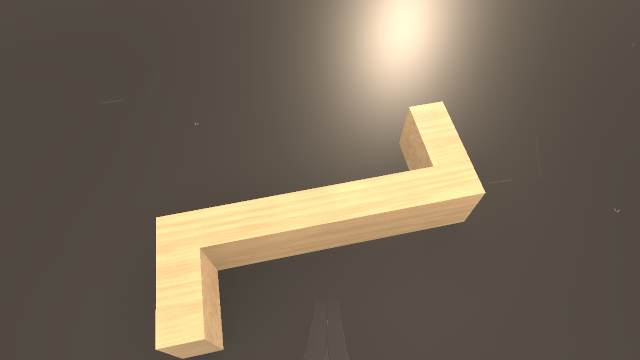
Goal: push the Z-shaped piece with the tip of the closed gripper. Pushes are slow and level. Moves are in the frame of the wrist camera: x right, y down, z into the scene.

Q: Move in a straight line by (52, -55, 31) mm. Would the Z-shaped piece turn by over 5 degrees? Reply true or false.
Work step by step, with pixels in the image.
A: The push goes from (327, 314) to (429, 183).
In the image, it goes mostly up.
The center of mass is at (322, 219).
The push's line passes right of the center of mass.
Pushing up, right of the center of mass, turns it counterclockwise.
Answer: true

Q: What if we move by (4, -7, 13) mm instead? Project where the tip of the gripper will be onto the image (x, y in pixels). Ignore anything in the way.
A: (335, 288)

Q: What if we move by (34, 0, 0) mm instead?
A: (407, 314)

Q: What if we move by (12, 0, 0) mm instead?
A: (354, 314)

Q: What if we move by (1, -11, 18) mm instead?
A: (327, 277)

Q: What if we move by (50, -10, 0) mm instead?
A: (444, 289)
